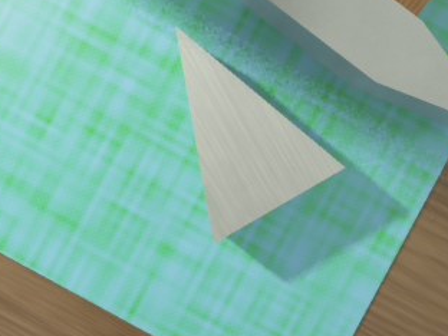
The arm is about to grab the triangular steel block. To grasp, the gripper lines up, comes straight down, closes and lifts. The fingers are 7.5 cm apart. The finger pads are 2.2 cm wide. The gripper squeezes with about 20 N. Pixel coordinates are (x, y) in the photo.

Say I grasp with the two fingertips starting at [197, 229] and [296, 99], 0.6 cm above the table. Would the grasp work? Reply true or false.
true
